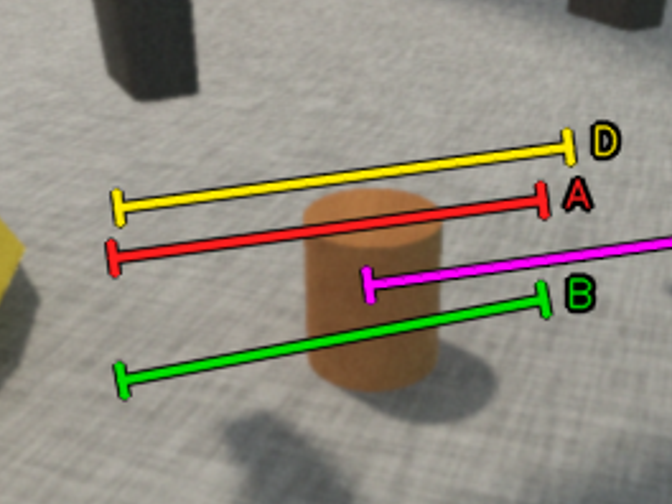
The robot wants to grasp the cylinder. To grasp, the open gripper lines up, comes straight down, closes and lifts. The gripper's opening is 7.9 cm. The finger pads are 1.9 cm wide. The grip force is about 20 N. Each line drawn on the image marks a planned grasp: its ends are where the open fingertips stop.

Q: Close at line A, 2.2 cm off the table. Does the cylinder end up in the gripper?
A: Yes
